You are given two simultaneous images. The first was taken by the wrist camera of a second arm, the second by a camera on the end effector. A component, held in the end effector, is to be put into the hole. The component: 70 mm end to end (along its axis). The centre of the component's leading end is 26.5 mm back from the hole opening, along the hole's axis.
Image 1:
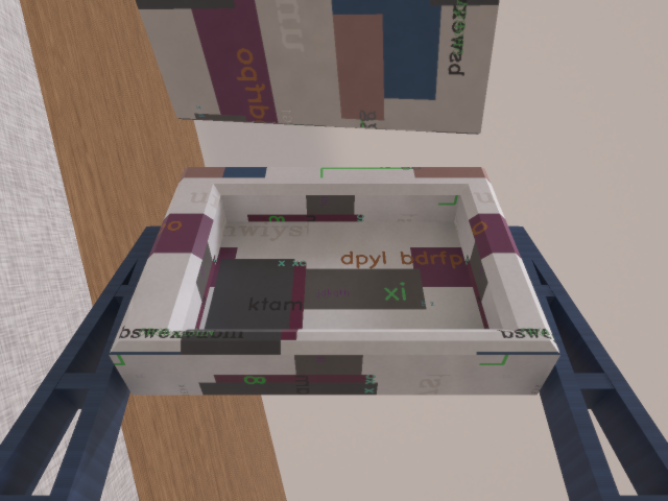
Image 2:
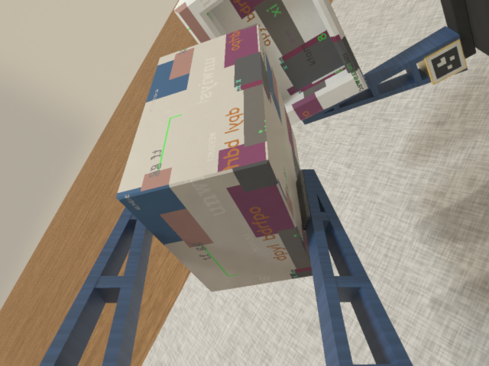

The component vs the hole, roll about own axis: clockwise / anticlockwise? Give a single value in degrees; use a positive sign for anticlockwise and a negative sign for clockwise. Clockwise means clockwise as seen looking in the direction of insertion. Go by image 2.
-14
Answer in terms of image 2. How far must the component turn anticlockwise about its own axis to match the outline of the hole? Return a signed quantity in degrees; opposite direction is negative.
14
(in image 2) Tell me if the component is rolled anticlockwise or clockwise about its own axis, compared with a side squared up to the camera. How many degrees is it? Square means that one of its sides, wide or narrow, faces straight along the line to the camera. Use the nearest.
22° anticlockwise
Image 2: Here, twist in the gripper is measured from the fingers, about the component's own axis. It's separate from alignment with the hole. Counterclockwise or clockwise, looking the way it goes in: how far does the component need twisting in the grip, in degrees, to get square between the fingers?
clockwise, 21 degrees
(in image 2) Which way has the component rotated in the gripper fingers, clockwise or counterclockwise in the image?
Counterclockwise
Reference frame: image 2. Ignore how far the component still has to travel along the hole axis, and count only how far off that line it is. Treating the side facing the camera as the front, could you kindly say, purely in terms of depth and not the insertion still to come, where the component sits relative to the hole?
Behind it
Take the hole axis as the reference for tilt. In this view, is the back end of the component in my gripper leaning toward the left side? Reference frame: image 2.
No
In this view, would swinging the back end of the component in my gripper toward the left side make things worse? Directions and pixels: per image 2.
No
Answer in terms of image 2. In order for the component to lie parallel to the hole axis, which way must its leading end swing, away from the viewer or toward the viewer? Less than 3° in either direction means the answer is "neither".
away
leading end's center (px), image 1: [341, 80]
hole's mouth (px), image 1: [341, 245]
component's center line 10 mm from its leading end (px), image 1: [337, 32]
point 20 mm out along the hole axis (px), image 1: [342, 169]
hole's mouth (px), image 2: [281, 47]
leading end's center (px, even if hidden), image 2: [234, 102]
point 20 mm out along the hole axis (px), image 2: [283, 67]
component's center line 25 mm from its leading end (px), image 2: [234, 141]
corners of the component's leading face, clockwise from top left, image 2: [162, 57], [256, 24], [294, 138], [219, 157]
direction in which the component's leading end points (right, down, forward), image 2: [-0.01, -0.74, 0.67]
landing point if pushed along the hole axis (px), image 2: [238, 73]
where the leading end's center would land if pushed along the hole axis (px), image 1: [340, 180]
